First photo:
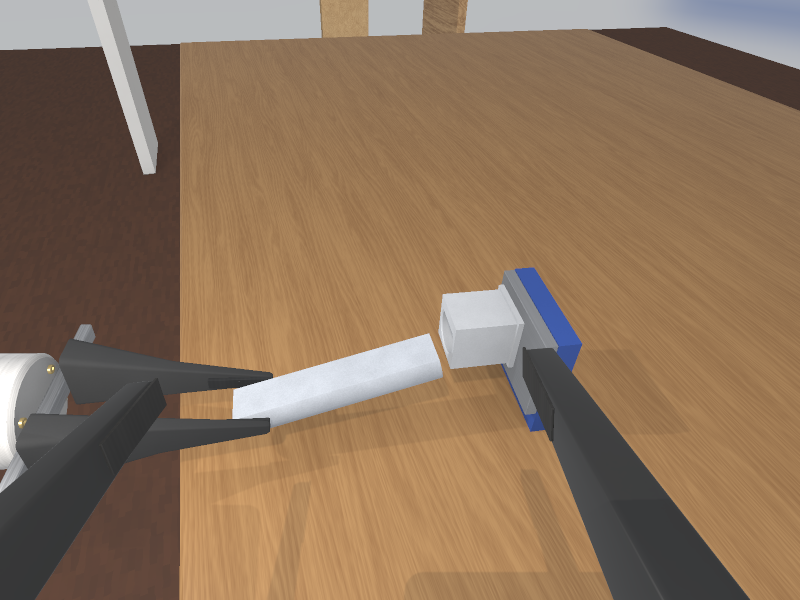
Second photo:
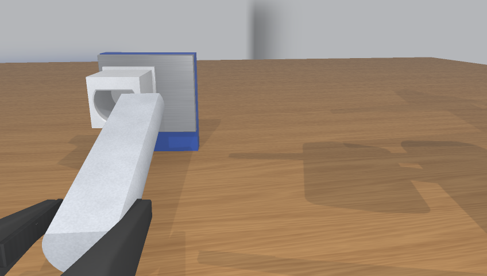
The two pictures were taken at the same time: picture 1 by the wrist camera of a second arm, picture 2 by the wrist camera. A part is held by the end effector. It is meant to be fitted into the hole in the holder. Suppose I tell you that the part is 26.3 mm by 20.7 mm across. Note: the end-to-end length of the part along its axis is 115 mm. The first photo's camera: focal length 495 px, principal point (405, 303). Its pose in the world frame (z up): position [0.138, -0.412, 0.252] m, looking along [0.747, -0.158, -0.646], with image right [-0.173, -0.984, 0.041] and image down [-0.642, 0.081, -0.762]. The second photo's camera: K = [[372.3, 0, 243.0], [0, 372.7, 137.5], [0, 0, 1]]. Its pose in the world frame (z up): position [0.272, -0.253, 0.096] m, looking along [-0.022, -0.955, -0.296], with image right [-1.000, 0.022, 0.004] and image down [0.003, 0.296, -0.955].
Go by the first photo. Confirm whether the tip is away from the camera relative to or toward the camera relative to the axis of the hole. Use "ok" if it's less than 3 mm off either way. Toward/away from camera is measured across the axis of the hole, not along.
toward
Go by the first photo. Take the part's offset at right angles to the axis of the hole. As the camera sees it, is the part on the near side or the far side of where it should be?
the near side
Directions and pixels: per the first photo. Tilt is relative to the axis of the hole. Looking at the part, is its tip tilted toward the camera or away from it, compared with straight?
toward
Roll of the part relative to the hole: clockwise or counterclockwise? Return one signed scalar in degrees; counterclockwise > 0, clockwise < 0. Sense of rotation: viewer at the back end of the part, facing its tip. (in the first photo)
0
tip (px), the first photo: (435, 355)
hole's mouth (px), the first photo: (446, 331)
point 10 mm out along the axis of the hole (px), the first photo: (430, 332)
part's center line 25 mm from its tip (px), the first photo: (393, 367)
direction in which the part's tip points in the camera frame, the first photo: [0.96, -0.27, 0.07]
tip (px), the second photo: (141, 105)
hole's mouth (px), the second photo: (115, 103)
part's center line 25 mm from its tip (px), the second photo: (134, 124)
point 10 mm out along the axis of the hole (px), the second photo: (109, 106)
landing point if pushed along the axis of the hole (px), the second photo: (146, 101)
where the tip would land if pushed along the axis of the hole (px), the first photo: (454, 353)
